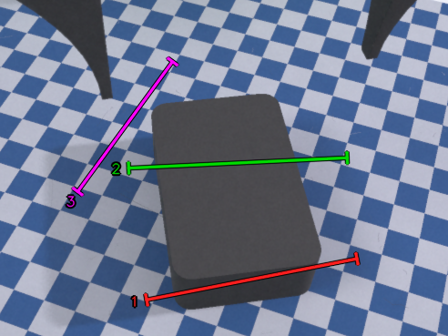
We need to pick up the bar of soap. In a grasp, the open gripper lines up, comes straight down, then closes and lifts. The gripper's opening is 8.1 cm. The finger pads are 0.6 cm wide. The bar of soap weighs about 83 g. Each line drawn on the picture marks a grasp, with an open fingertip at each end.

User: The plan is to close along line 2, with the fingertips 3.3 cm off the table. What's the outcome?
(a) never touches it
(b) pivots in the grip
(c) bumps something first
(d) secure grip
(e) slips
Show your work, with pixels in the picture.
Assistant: Open fingertips: (128, 168) and (347, 157)
Way in: clear.
Between the pads: nothing. They close 0.8 cm short of it.
Answer: a
